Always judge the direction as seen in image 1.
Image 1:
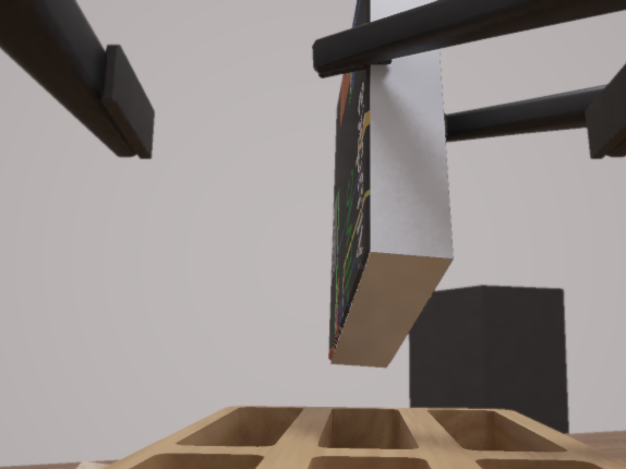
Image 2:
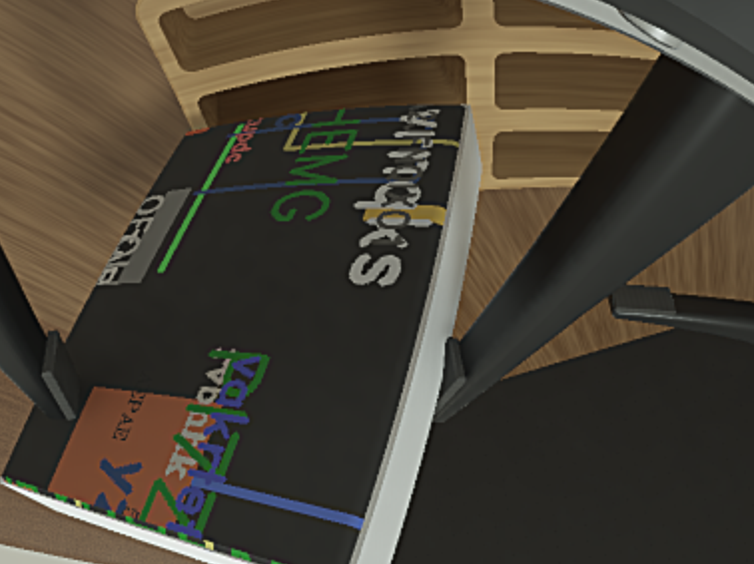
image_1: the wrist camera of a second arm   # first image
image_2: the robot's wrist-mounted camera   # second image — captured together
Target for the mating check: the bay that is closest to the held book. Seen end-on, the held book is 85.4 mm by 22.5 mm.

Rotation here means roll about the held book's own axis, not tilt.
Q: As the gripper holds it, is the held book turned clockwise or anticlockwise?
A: clockwise

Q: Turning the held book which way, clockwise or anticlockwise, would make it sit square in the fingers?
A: anticlockwise
